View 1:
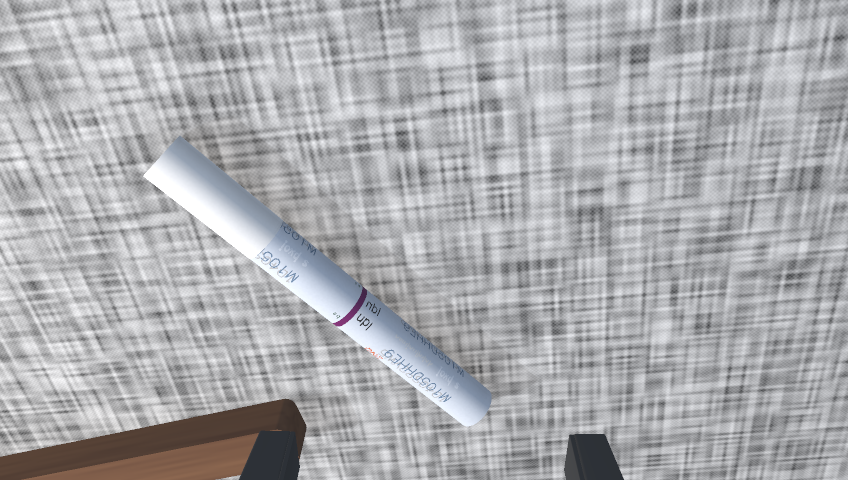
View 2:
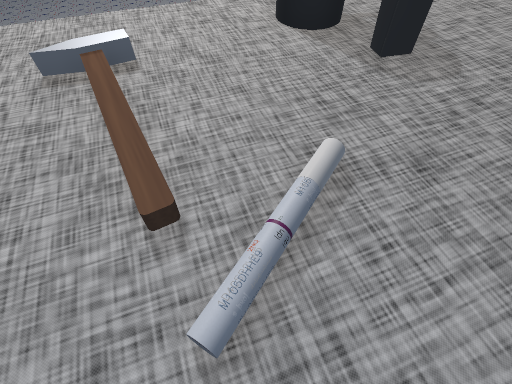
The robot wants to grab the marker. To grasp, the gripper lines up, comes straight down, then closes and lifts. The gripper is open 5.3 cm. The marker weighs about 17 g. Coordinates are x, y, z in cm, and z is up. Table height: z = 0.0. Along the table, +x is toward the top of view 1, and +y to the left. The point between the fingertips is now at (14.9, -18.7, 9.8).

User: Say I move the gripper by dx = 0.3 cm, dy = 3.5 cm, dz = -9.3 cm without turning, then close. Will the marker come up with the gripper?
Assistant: No.

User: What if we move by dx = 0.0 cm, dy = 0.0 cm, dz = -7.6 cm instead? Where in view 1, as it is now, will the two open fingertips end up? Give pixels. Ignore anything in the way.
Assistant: (343, 250) and (522, 251)

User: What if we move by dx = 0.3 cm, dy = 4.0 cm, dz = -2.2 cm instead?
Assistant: (138, 363) and (373, 365)

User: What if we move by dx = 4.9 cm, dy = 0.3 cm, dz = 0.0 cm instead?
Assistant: (252, 232) and (583, 234)

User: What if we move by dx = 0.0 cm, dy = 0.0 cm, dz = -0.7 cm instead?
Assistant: (303, 423) and (560, 426)

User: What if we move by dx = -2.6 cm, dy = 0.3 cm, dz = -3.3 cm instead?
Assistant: (317, 422) and (521, 424)

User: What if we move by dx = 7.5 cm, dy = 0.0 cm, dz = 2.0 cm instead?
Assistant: (204, 123) and (667, 125)
